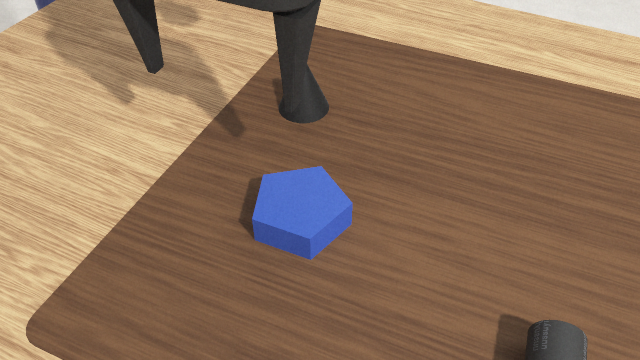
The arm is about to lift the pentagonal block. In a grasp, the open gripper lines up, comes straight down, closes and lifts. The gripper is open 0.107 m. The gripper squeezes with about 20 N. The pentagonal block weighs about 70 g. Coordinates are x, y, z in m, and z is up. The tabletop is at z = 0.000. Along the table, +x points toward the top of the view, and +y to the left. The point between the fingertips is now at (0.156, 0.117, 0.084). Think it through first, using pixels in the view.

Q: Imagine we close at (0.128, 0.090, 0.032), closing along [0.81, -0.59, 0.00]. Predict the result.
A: Open fingertips: (212, 211) and (306, 129)
Their height above the table: 0.032 m
Way in: clear.
Between the pads: nothing. They close 0.009 m short of it.
Answer: The fingers miss it, and close on air.
